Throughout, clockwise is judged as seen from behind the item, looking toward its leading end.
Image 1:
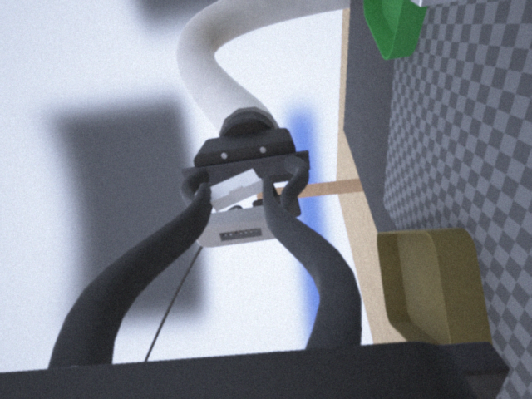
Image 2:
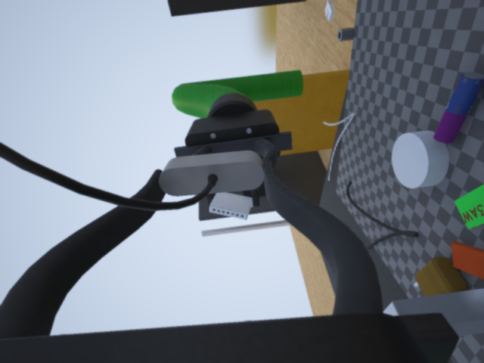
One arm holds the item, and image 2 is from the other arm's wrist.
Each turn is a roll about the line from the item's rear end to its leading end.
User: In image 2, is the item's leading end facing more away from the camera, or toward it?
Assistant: Toward
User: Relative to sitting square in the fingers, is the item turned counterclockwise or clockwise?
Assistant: Counterclockwise
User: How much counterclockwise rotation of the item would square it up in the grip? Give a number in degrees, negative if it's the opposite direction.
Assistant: -13
